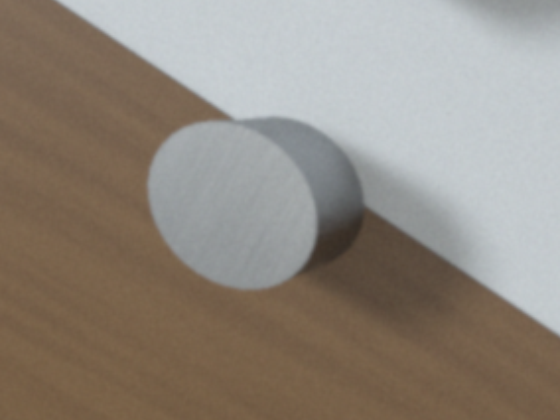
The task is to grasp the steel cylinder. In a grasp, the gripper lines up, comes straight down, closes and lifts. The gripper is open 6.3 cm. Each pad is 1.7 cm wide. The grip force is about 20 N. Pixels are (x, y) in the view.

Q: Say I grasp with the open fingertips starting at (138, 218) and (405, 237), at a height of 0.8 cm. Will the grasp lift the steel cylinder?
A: Yes
